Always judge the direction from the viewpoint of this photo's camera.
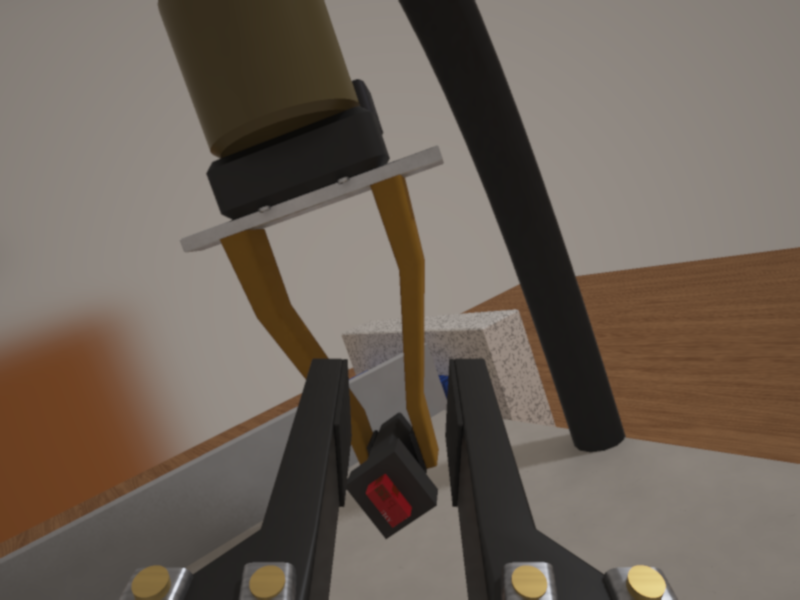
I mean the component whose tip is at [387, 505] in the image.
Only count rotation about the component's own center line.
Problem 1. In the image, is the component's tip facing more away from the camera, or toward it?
toward
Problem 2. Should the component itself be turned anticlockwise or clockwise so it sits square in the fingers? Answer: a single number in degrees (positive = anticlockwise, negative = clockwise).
-19
